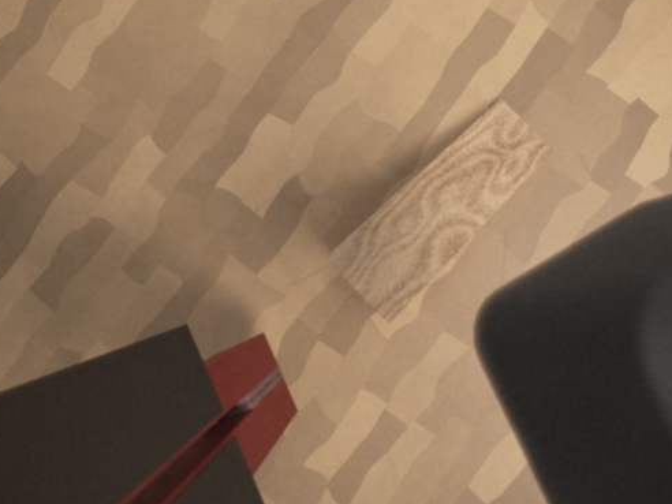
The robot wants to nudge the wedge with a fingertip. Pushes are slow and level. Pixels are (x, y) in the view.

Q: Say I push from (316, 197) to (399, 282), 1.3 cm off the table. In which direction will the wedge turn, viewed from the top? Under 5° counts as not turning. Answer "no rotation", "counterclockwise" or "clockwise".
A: counterclockwise
